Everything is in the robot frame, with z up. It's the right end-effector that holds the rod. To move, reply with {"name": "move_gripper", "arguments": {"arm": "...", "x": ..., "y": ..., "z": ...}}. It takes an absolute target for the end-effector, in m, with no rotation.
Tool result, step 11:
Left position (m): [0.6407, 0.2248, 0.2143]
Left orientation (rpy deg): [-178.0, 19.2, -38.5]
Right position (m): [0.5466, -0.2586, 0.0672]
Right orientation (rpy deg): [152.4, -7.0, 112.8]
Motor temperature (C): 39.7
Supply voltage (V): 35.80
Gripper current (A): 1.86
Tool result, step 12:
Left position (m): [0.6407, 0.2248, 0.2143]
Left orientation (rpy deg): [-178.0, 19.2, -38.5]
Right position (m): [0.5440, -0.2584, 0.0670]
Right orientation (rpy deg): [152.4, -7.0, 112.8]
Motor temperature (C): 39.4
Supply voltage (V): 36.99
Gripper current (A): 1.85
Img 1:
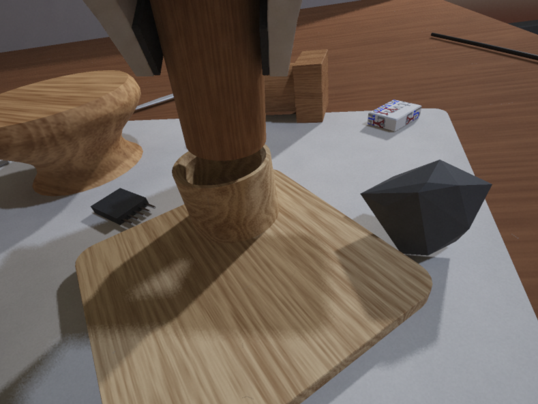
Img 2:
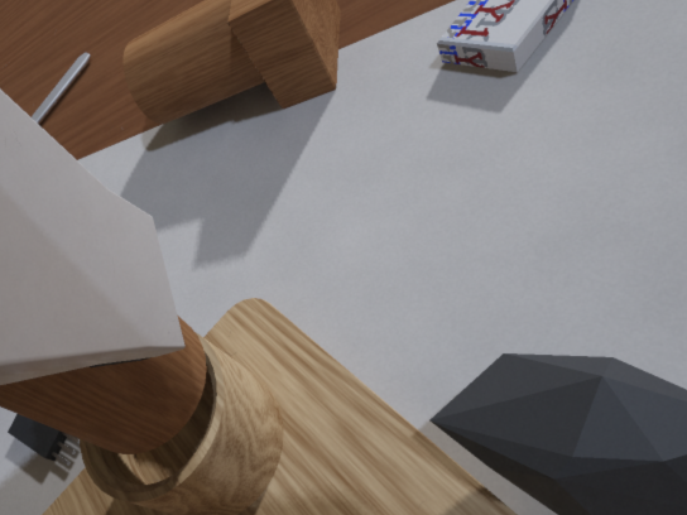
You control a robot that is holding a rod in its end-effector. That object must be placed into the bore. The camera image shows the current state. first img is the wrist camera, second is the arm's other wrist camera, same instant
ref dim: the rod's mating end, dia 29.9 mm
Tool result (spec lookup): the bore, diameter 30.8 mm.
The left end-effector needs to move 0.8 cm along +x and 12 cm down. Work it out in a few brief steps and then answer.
Now at [0.6407, 0.2248, 0.2143]
Move by [0.0080, 0.0000, -0.1200]
x: 0.6407 + 0.0080 = 0.6487
y: 0.2248 + 0.0000 = 0.2248
z: 0.2143 - 0.1200 = 0.0943
Answer: {"name": "move_gripper", "arguments": {"arm": "left", "x": 0.6487, "y": 0.2248, "z": 0.0943}}
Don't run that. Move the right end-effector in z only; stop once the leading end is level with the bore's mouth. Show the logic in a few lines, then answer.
Now at [0.5440, -0.2584, 0.0670]
Move by [0.0000, 0.0000, -0.0062]
x: 0.5440 + 0.0000 = 0.5440
y: -0.2584 + 0.0000 = -0.2584
z: 0.0670 - 0.0062 = 0.0608
Answer: {"name": "move_gripper", "arguments": {"arm": "right", "x": 0.5440, "y": -0.2584, "z": 0.0608}}
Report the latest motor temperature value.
39.4 C
